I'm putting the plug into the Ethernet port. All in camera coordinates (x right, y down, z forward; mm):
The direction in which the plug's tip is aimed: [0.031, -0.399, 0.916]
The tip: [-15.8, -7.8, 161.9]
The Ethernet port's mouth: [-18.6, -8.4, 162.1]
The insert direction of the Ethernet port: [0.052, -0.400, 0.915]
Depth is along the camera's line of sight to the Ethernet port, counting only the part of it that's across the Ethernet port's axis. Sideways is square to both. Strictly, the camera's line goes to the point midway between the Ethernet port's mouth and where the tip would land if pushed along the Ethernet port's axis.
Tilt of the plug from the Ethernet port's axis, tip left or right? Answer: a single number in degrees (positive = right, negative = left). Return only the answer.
-1
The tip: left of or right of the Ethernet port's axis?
right
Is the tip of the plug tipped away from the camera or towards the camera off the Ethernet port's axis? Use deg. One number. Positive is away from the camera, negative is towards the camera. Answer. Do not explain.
1
